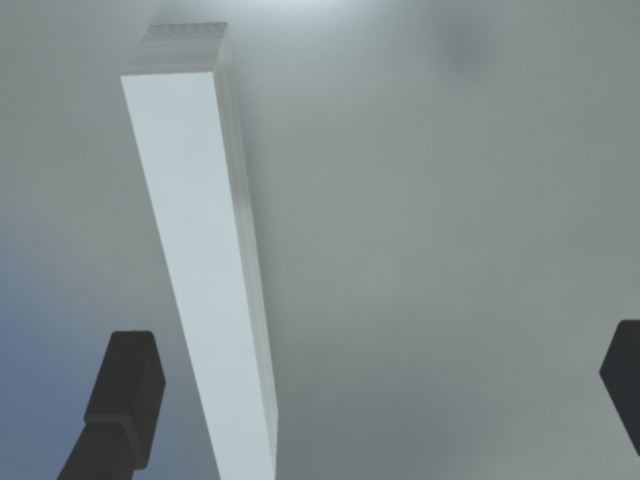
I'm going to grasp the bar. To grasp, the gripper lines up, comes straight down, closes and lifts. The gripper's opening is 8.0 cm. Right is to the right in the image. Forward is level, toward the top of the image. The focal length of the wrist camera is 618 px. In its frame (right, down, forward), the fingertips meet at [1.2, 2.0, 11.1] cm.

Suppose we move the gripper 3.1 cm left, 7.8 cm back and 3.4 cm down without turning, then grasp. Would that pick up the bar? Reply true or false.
false

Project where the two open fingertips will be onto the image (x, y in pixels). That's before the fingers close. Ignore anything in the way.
[119, 447] and [386, 441]

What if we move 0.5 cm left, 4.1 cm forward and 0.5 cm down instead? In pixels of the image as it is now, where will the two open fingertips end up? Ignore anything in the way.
[89, 141] and [639, 130]

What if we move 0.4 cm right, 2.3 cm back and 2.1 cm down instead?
[212, 354] and [562, 346]

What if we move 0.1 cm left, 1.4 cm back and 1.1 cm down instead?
[177, 362] and [563, 353]
